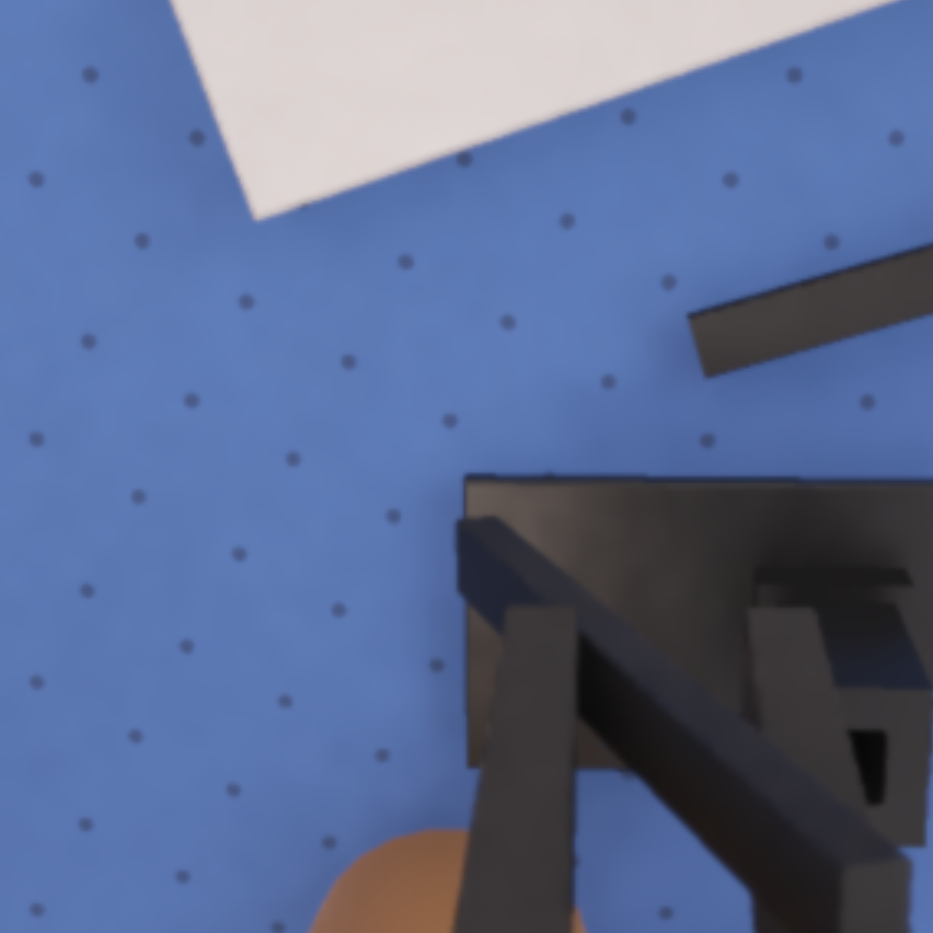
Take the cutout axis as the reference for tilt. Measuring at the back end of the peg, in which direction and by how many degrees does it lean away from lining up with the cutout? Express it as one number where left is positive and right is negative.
-21°
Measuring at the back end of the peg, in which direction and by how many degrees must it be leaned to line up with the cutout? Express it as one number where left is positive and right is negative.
+21°
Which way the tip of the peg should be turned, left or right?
It should be turned to the right.
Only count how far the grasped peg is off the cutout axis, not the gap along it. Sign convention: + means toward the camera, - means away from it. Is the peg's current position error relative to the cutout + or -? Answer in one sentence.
The error is +.
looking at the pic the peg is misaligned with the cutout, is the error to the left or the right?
to the left
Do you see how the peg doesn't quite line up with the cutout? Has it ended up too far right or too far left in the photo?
It's ended up too far left.
